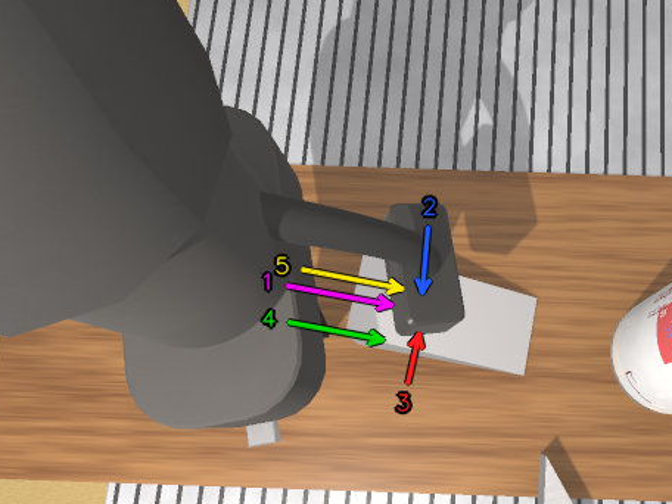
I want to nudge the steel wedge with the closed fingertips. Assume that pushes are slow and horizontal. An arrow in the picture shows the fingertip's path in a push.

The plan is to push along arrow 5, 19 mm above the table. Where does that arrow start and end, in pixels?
From (303, 269) to (401, 288)

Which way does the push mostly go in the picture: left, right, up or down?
right

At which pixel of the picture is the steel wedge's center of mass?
(423, 312)

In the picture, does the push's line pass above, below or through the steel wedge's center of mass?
Above it

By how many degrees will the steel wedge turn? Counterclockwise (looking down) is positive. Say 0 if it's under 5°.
-9
